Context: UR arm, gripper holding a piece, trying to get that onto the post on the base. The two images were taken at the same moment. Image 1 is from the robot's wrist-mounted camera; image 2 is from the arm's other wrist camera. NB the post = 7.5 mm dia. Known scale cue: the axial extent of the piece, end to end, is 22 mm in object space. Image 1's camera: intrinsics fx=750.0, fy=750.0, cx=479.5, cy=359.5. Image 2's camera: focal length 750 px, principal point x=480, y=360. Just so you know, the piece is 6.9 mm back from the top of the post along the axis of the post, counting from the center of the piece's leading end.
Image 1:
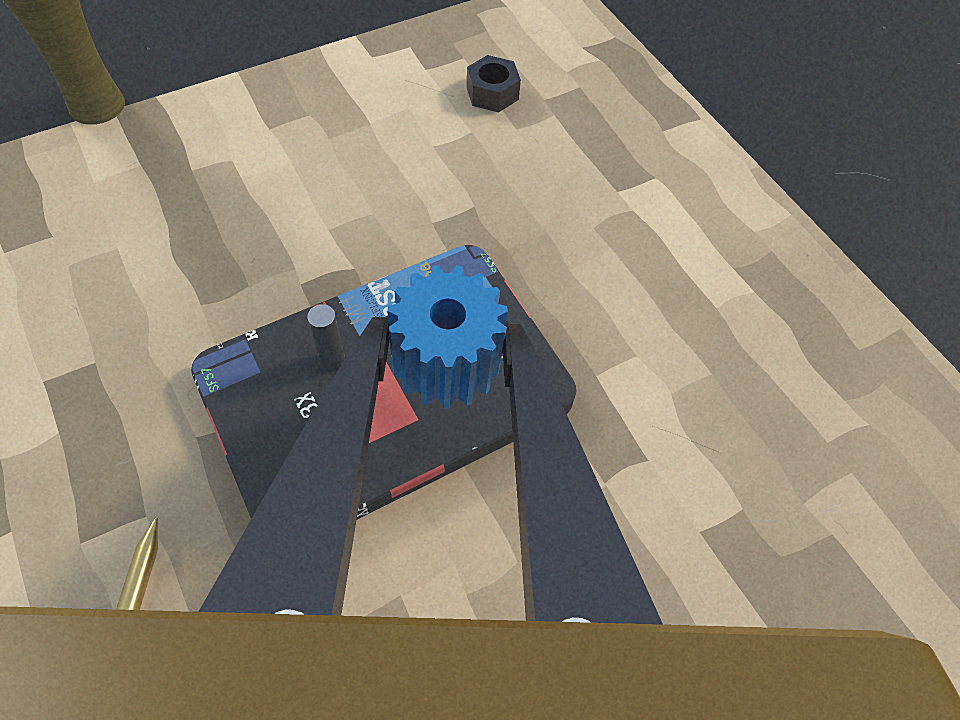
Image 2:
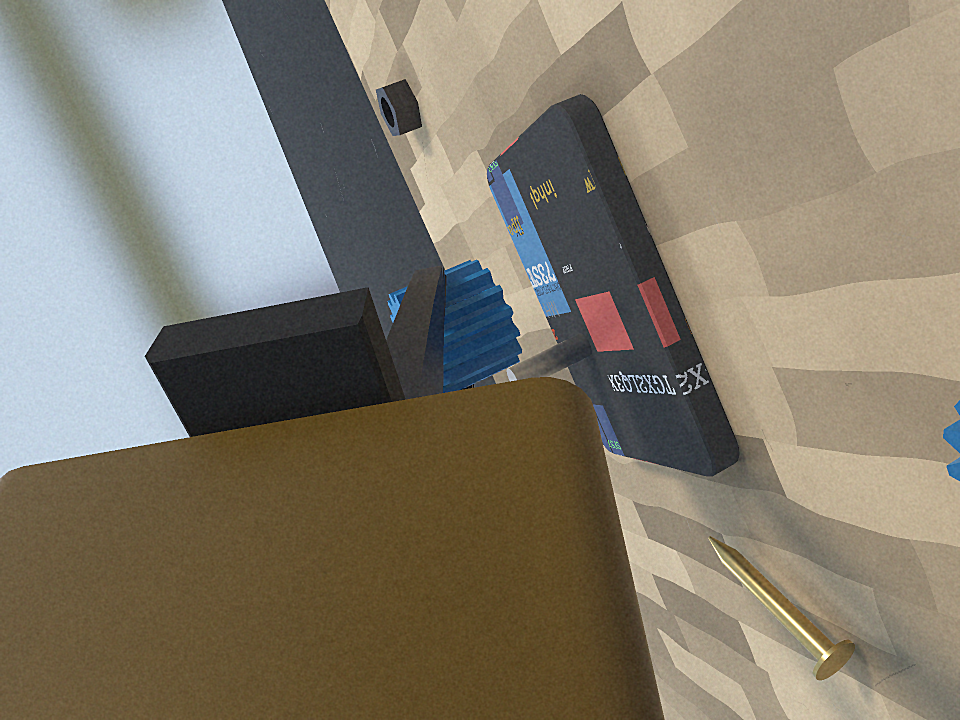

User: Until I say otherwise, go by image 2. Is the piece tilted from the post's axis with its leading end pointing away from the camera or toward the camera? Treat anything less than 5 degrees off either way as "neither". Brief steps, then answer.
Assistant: If it were straight, the piece would be seen about 73° from end-on
It's seen about 72° from end-on
Its tail end leans 73 - 72 = 1° toward the camera, so its leading end points away from the camera
Answer: neither

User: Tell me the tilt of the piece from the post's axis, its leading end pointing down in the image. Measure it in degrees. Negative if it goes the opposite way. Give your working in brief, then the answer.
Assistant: Leading end at x=492, y=312
10 mm back along its center line: x=457, y=328
If it were straight, that would be at x=457, y=328
The difference has a component of 0.4 px up in the image
At about 4.08 px/mm, that's 0.4 / 4.08 = 0.1 mm
Its tail end leans asin(0.1 / 10) = 1° that way, so its leading end points down in the image
Answer: 1

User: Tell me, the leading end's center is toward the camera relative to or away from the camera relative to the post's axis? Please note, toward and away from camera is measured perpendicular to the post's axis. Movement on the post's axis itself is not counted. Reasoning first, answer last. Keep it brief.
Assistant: Image 2: leading end at x=492, y=312, post at x=513, y=379
Image 1: leading end at x=445, y=359, post at x=321, y=315
Let g be the gap along the axis, d the offset away from image 2's camera, and s the offset downward in image 2
s ≈ -18.8 mm
In image 2 it looks -3.0 mm out along the axis: 0.96 g + 0.27 d + 0.01 s = -3.0
In image 1 it looks -18.5 mm out along the axis: 0.57 g + 0.79 d - 0.24 s = -18.5
Solving: g = 6.6 mm, d = -33.9 mm
Answer: toward

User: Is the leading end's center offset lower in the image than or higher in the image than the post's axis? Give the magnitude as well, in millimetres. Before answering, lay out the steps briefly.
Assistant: Leading end at x=492, y=312, post at x=513, y=379
Gap along the axis ≈ 6.9 mm
Pushed straight on, it lands at x=516, y=301
Its miss has a component of 69.0 px up in the image
Scale that way ≈ 3.67 px/mm
Offset = 69.0 / 3.67 = 18.8 mm
Answer: 18.8 mm higher
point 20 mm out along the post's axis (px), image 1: x=309, y=272
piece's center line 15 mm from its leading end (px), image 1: x=447, y=329
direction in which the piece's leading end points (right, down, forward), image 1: [-0.06, 0.49, 0.87]
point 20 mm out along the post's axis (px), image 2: x=453, y=409
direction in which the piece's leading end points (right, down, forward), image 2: [0.87, -0.41, 0.27]
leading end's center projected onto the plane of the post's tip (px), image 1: x=445, y=372

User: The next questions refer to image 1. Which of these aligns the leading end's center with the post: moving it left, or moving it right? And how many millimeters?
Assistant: 31.1 mm left

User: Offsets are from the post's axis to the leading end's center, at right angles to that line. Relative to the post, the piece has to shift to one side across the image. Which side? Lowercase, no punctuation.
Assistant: left

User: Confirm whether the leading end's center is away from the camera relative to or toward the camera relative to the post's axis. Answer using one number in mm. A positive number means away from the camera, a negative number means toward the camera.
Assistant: -23.4

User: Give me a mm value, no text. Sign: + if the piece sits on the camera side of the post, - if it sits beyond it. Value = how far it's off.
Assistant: 23.4
